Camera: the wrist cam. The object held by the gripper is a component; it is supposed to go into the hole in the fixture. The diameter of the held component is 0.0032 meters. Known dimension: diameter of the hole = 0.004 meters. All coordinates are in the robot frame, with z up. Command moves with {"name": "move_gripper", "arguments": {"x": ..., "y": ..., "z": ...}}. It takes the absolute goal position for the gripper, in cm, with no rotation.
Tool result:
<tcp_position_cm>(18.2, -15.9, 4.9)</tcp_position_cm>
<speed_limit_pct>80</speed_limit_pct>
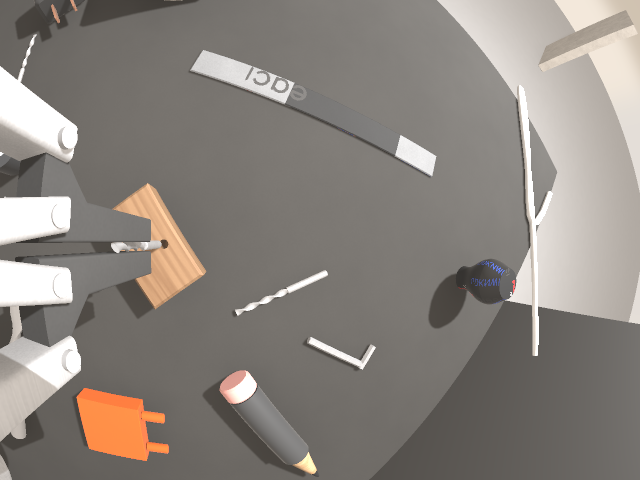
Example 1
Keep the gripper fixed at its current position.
{"name": "move_gripper", "arguments": {"x": 18.2, "y": -15.9, "z": 4.9}}
